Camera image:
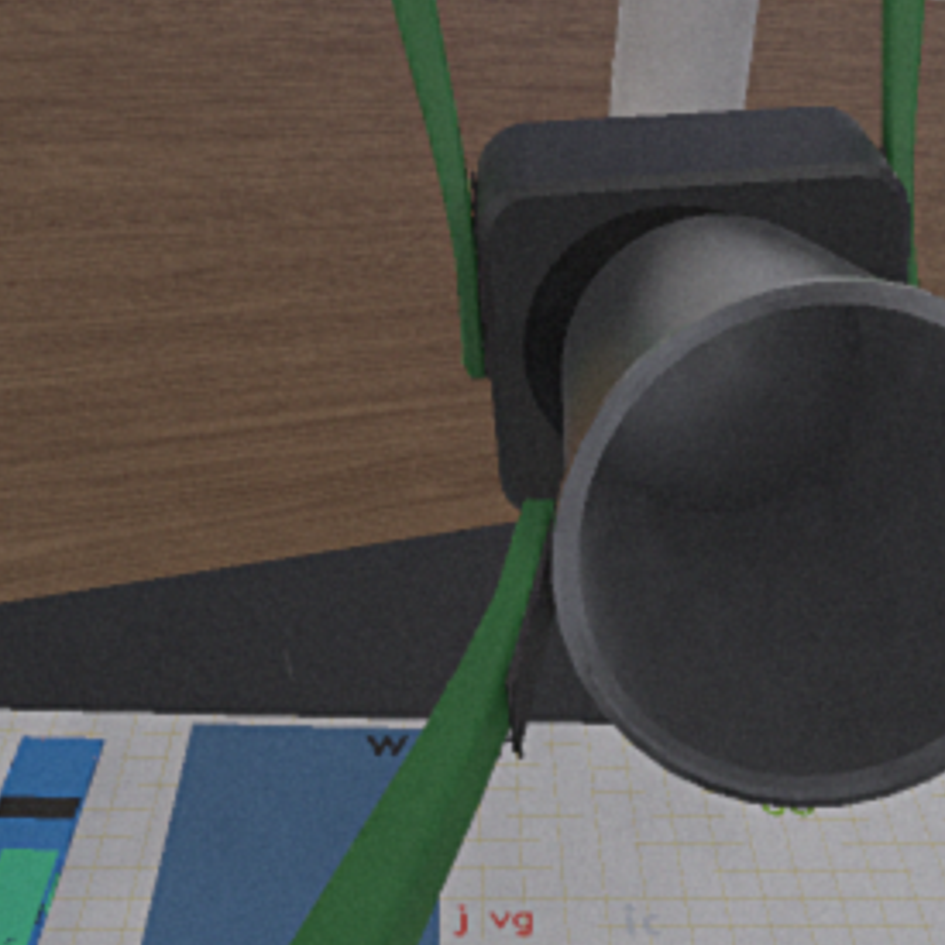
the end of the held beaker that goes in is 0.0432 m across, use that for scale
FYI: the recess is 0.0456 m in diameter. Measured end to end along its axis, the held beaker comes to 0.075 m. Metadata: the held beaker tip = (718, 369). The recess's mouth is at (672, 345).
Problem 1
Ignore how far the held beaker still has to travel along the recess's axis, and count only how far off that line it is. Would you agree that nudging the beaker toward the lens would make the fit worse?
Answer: Yes
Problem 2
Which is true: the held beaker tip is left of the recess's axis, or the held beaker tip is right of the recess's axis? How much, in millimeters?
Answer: Right, 5 mm
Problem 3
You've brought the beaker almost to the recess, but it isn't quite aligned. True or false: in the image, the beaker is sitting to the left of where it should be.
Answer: False
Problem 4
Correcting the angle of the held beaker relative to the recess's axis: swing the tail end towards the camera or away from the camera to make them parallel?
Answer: Away
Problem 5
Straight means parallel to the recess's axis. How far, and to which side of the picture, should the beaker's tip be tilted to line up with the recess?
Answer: 4° to the right
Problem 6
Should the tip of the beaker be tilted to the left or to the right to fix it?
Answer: The tip should be tilted to the right.
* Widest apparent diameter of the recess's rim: 297 px
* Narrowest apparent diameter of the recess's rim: 267 px
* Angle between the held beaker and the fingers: 16°
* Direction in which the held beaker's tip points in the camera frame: [-0.17, -0.23, 0.96]
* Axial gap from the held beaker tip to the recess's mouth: 24 mm
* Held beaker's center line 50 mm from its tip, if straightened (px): (778, 558)
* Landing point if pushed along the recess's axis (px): (697, 302)
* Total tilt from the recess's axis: 11°
